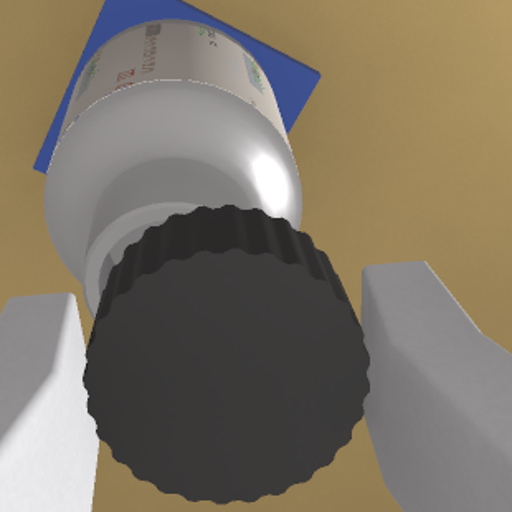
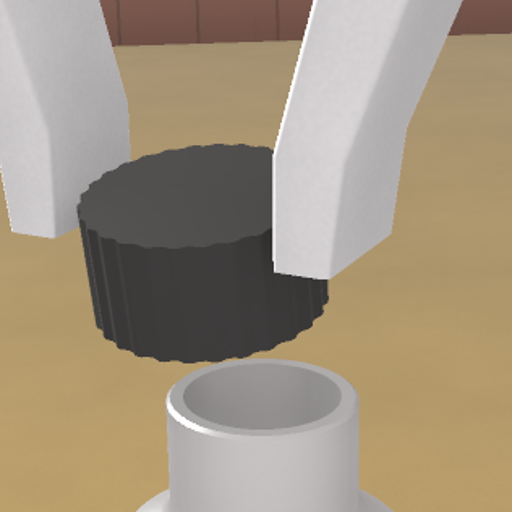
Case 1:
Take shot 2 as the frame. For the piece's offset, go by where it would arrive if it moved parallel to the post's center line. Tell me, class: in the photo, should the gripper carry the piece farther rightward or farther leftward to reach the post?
It should carry it farther rightward.
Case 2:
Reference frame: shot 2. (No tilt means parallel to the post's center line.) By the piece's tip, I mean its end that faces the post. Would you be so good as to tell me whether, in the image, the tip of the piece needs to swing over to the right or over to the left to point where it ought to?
It needs to swing 4° over to the left.
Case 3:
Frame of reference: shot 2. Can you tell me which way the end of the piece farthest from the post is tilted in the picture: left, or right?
Left
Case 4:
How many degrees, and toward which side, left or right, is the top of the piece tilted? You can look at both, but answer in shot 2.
4 degrees, left
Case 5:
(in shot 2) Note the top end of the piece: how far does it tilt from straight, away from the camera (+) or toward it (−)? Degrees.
-9°
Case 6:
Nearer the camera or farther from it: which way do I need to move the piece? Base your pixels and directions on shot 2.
Nearer the camera.
